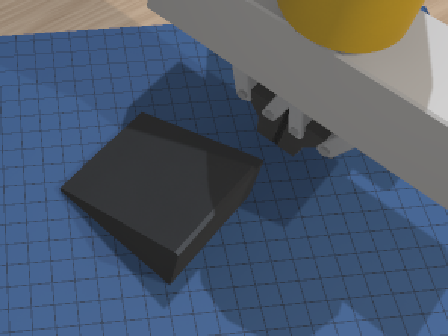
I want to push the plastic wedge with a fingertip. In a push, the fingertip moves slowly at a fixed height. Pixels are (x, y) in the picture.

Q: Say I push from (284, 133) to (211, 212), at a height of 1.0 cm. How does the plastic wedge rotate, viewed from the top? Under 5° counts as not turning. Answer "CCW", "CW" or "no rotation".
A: CW
